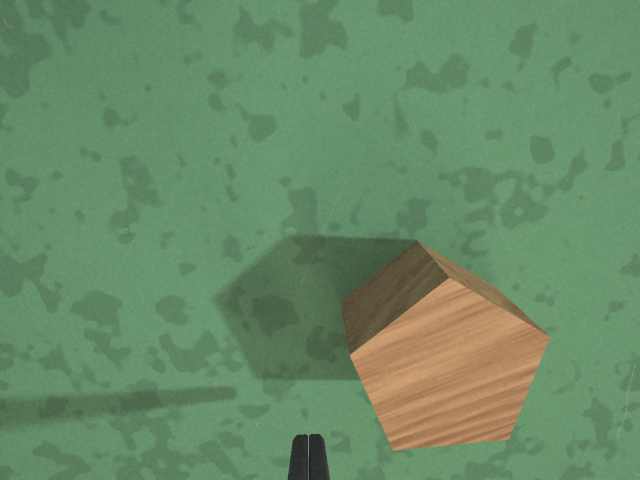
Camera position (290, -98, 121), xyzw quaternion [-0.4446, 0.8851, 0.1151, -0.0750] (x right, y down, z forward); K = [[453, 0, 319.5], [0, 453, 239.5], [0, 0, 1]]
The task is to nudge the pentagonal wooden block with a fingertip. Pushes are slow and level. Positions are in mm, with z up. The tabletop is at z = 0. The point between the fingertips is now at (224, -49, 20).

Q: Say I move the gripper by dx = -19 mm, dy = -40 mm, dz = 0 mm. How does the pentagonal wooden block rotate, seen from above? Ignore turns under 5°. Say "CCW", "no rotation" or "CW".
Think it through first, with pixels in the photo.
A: The push goes from (308, 439) to (473, 407).
In the photo, it goes mostly right.
The center of mass is at (432, 343). Projected to the push's height, it's at (438, 354).
The push's line passes below the center of mass.
Pushing right, below the center of mass, turns it counterclockwise.
Answer: CCW
